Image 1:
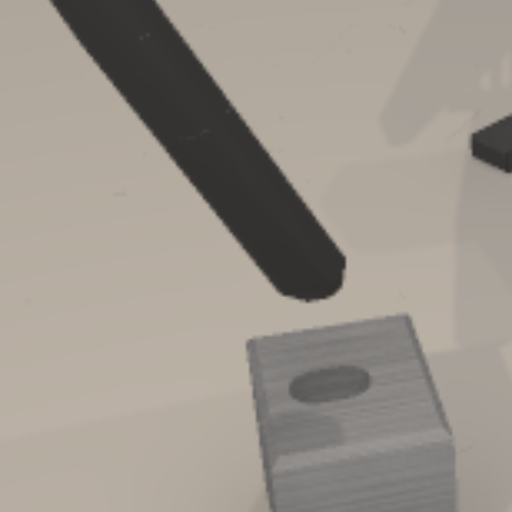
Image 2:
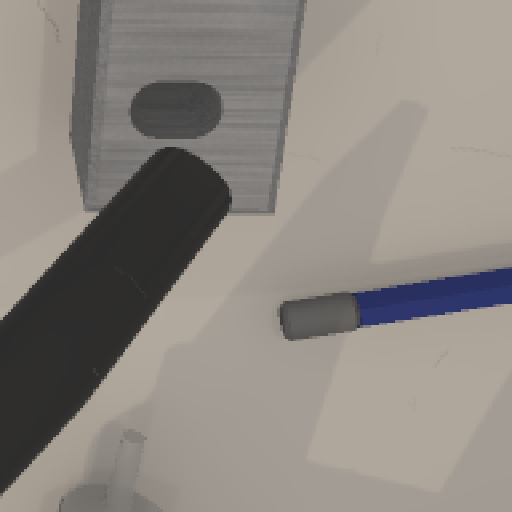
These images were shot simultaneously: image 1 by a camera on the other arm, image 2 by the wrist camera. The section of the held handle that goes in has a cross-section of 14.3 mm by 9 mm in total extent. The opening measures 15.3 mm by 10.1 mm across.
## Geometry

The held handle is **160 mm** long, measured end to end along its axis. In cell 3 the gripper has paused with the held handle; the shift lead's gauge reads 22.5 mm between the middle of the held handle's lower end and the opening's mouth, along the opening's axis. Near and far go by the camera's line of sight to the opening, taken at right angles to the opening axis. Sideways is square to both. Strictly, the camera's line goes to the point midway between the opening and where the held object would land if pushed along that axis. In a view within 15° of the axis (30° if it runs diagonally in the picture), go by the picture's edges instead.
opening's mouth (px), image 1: (330, 384)
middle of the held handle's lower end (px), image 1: (322, 288)
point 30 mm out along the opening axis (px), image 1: (315, 246)
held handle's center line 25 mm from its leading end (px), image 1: (245, 189)
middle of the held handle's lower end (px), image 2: (196, 175)
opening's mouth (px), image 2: (176, 110)
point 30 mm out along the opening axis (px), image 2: (204, 182)
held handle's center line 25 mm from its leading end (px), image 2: (140, 243)
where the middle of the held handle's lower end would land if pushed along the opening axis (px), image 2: (175, 122)
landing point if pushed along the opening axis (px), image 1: (332, 391)
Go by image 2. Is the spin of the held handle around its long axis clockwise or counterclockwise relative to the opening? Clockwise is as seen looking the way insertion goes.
clockwise
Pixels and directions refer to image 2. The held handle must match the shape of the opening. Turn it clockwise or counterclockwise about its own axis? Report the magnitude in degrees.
30.5° counterclockwise
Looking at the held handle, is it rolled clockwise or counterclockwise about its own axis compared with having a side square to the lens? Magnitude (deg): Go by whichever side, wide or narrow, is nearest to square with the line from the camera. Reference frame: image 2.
1.1° clockwise
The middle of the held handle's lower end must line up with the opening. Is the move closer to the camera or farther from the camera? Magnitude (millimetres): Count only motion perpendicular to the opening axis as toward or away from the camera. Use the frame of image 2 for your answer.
2.0 mm closer
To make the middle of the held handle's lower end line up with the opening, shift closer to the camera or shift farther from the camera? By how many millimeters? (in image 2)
2.0 mm closer
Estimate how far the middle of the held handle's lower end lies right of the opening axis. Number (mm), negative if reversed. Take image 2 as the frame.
-0.8
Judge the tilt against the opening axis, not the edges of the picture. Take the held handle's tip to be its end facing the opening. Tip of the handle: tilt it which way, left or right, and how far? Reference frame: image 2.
24.2° to the left
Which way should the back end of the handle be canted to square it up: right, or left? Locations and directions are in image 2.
It should be canted right.
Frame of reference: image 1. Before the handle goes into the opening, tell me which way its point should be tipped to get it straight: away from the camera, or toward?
Toward
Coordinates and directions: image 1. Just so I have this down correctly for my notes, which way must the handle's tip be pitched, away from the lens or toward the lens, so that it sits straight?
Toward
